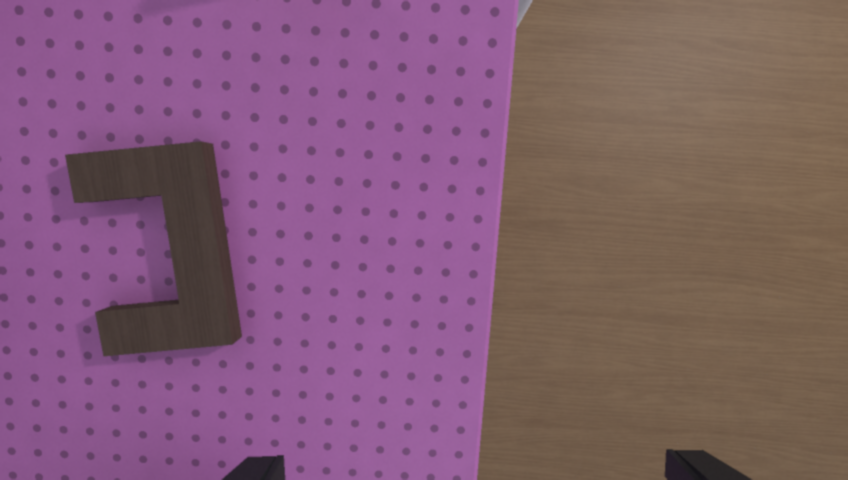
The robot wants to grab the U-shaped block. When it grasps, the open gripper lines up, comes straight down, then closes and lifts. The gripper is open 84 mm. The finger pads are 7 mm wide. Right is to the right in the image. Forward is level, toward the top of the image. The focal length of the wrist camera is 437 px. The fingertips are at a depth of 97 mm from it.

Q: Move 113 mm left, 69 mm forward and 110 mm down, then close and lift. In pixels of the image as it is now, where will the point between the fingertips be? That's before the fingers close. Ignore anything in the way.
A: (199, 168)

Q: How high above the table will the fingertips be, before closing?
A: 6 mm

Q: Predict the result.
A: A finger hits the U-shaped block on the way in.
